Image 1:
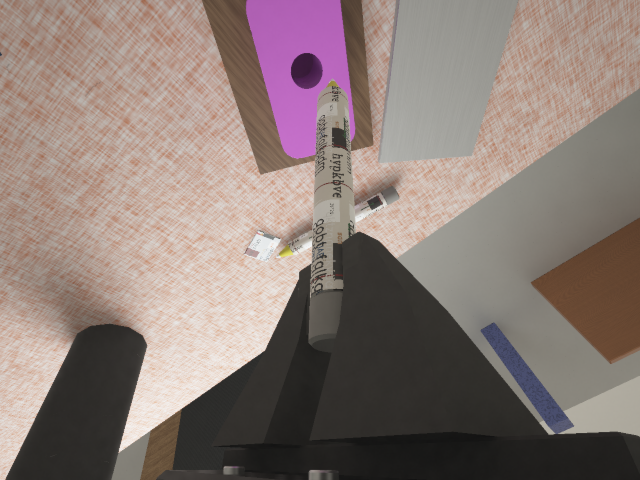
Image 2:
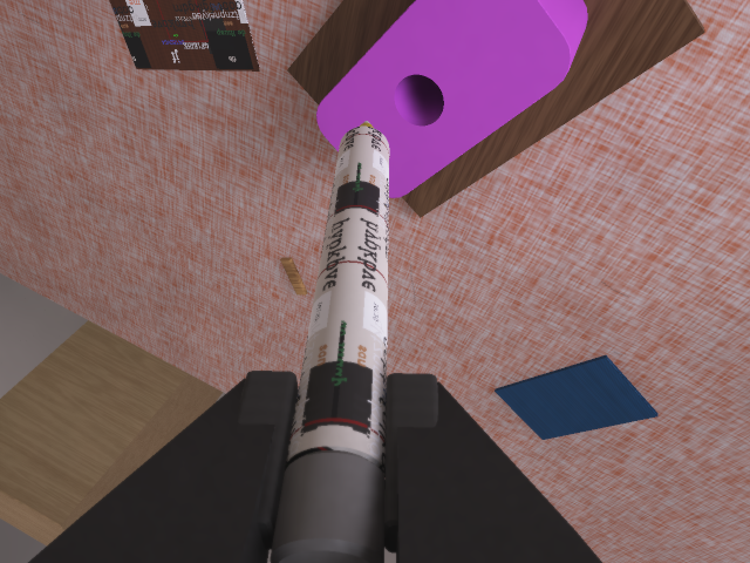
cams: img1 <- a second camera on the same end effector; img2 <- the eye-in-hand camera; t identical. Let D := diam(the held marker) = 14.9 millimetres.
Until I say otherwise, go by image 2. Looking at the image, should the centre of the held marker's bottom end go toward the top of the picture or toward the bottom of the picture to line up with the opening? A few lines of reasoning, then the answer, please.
Leading end at (366, 122), opening at (418, 101)
Gap along the axis ≈ 34.8 mm
Pushed straight in, it lands at (404, 83)
Its miss has a component of 15.2 px toward the top of the picture
Scale that way ≈ 2.65 px/mm
Offset = 15.2 / 2.65 = 5.7 mm
Answer: Down
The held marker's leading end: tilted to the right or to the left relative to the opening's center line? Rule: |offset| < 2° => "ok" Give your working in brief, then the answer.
Leading end at (366, 122)
50 mm back along its center line: (359, 207)
If it were straight, that would be at (289, 203)
The difference has a component of 65.5 px to the right
At about 3.6 px/mm, that's 65.5 / 3.6 = 18.2 mm
Its rear end leans asin(18.2 / 50) = 21° that way, so its leading end points to the left
Answer: Left
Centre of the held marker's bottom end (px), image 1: (332, 80)
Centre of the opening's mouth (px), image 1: (306, 71)
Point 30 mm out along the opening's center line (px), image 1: (315, 81)
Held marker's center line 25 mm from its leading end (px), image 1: (332, 108)
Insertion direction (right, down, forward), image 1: [-0.18, -0.59, 0.79]
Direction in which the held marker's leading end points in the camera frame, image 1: [0.02, -0.82, 0.57]
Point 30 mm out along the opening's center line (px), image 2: (388, 136)
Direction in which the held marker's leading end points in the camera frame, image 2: [0.03, -0.65, 0.76]
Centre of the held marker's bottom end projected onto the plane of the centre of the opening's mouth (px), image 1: (320, 68)
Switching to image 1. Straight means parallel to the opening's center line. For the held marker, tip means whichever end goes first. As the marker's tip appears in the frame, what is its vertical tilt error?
Tip tilted up
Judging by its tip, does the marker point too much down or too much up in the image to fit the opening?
up
